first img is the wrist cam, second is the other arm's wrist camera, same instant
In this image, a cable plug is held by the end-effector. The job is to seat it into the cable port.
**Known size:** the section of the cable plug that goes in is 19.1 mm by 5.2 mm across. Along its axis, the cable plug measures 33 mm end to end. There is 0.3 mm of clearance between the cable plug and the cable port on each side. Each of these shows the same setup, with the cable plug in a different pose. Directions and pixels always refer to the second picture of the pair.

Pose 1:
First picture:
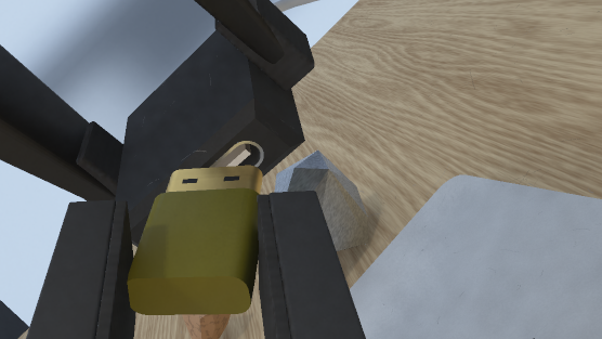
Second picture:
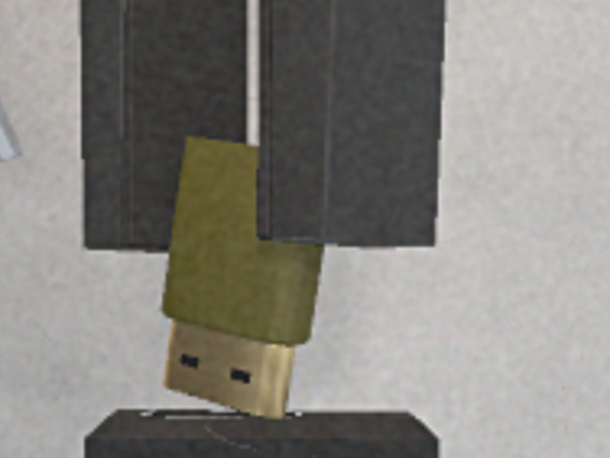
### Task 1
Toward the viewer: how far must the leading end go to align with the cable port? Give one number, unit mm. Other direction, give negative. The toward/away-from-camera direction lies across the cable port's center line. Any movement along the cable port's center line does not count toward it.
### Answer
-1.8
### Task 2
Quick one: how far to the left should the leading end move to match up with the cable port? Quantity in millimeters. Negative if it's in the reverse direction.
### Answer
0.0
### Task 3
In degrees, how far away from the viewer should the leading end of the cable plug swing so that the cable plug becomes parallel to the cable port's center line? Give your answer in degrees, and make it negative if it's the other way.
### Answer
-7

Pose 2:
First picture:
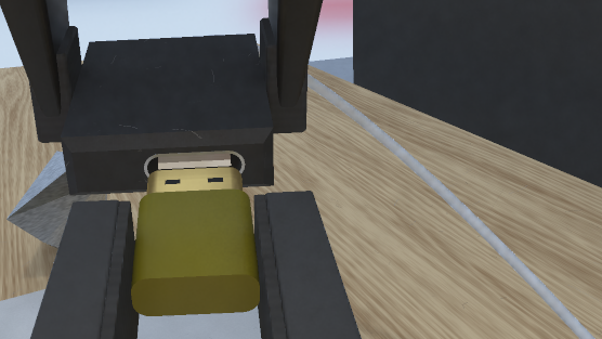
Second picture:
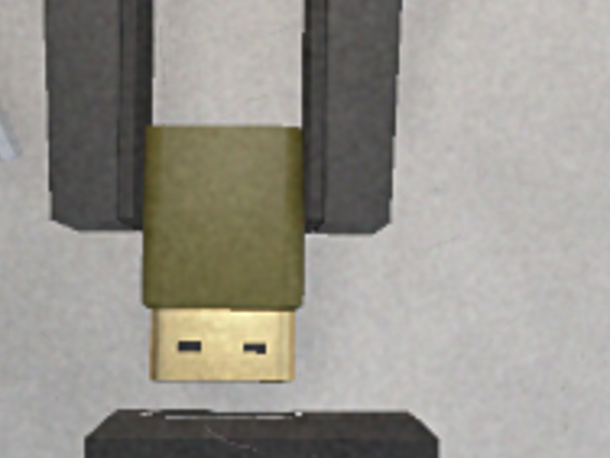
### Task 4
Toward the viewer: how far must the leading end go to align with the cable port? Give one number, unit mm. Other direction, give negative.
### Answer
0.0
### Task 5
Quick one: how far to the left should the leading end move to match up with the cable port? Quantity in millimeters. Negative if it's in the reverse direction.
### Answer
0.0
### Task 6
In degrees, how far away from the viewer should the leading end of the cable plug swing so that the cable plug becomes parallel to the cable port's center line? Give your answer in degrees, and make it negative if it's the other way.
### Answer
0

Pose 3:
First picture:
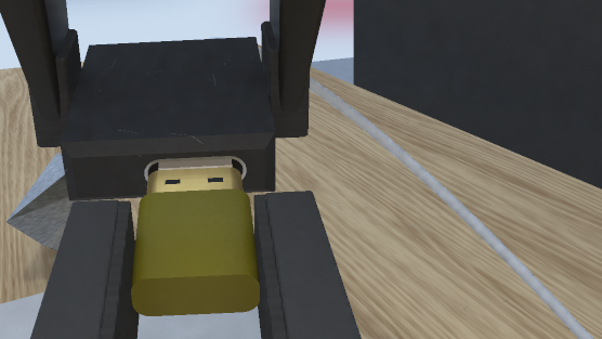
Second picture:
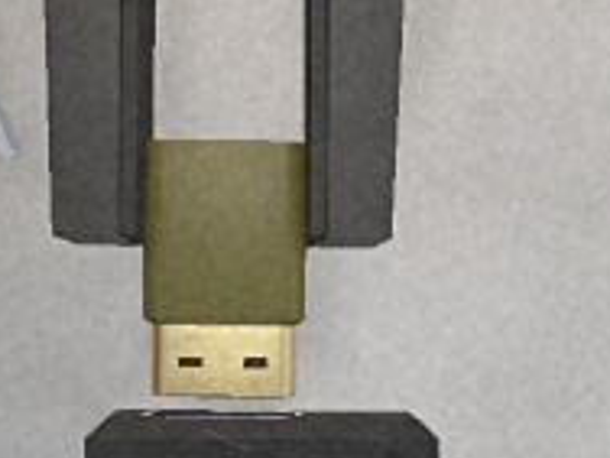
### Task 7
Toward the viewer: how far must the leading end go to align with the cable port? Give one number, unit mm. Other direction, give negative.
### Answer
-0.1
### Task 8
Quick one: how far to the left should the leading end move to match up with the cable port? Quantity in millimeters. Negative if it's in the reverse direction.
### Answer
+0.2
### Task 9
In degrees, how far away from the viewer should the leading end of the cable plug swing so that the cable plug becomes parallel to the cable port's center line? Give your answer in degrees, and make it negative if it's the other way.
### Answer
0

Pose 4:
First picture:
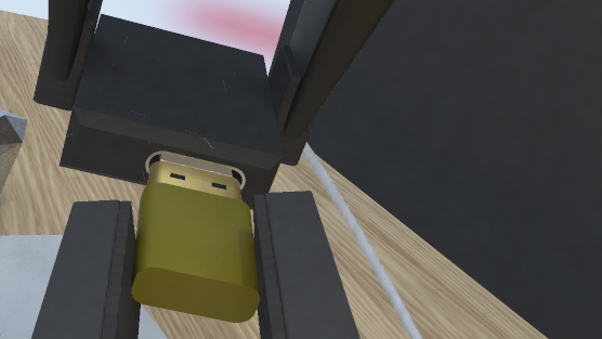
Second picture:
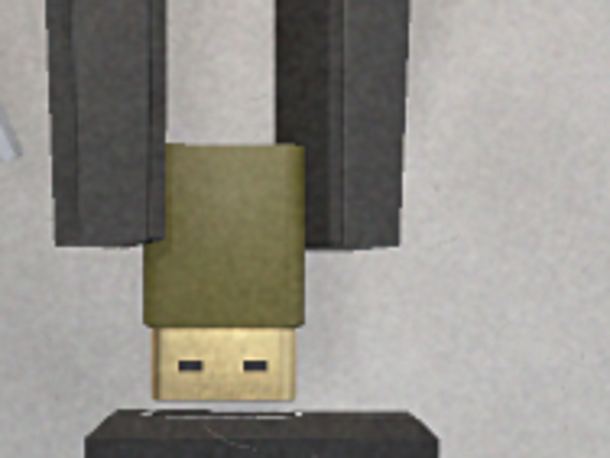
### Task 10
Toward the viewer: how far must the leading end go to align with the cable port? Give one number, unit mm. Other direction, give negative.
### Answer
+0.1
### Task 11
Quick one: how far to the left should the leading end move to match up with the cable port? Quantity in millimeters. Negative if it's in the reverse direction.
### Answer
+0.2
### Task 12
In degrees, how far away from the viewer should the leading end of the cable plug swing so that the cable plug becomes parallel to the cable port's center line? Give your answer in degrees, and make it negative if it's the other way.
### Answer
-1

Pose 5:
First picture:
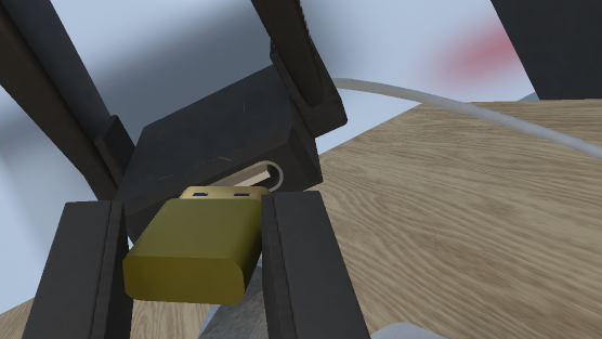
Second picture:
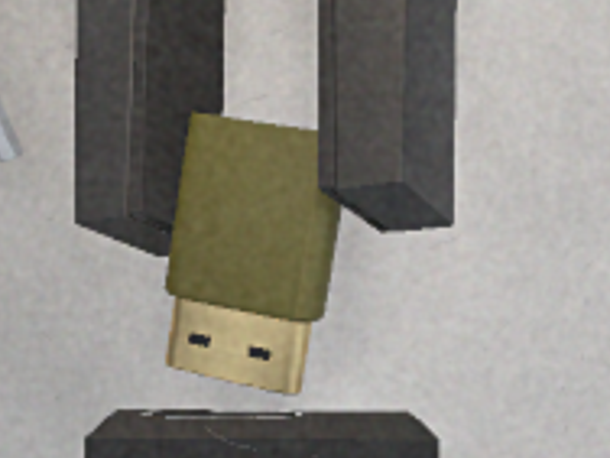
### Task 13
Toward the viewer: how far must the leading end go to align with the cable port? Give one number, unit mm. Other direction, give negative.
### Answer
-1.4
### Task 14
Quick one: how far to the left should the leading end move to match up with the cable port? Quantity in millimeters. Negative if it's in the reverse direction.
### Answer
+1.2
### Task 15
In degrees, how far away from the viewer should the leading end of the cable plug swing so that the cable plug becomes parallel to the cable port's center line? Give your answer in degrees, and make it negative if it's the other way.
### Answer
-8

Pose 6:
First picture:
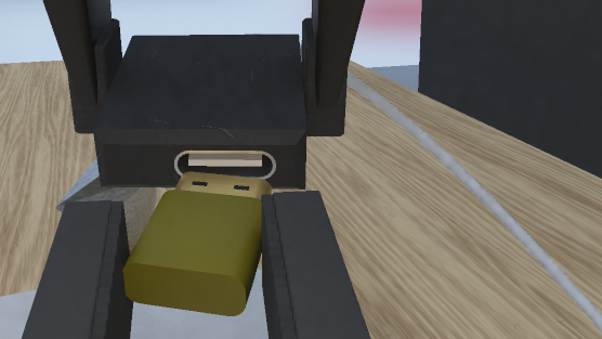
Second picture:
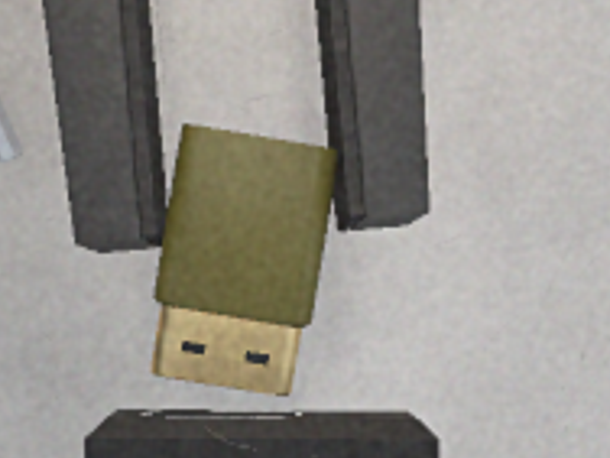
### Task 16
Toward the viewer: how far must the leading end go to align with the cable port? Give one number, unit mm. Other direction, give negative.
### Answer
+2.4
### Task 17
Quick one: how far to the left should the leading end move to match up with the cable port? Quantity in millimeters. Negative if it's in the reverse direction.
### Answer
-0.2
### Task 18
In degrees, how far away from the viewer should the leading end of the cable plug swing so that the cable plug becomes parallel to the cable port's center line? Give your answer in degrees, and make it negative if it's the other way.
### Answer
-4
